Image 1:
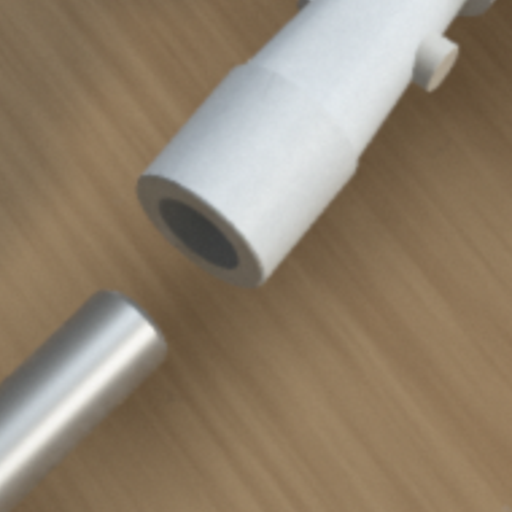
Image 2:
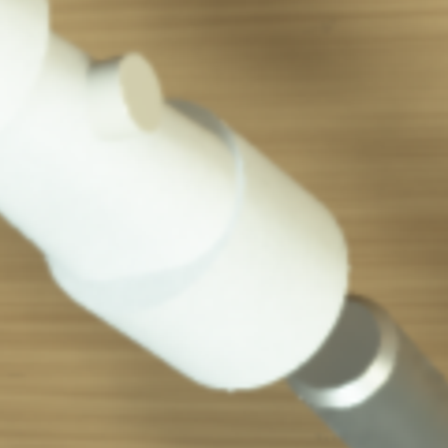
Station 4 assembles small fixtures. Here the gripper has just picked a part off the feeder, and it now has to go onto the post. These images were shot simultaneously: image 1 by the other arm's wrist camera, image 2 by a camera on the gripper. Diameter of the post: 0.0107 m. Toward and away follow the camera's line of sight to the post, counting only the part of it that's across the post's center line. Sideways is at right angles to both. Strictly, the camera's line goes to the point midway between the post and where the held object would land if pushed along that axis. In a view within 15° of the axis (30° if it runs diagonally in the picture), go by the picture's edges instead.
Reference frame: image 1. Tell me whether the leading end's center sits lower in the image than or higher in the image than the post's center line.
Higher
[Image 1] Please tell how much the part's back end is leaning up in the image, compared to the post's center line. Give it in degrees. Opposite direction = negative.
5.7
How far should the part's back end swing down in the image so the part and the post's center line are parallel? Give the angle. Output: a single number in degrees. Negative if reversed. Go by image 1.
5.7
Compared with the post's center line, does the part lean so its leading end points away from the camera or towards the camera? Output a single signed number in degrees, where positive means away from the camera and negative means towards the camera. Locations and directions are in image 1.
1.4
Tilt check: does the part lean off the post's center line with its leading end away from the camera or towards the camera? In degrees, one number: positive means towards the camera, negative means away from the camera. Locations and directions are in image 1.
-1.4
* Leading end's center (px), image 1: (198, 233)
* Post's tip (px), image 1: (136, 320)
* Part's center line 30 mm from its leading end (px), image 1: (356, 46)
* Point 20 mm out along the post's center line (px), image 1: (257, 203)
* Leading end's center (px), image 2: (249, 285)
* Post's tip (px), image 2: (333, 344)
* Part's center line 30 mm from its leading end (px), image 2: (53, 138)
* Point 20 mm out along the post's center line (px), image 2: (237, 242)
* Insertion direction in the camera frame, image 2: [0.54, 0.53, 0.65]
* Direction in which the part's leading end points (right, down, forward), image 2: [0.62, 0.47, 0.63]
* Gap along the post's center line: 12.5 mm
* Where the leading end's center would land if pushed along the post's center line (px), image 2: (308, 347)
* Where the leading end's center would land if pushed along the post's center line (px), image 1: (121, 307)
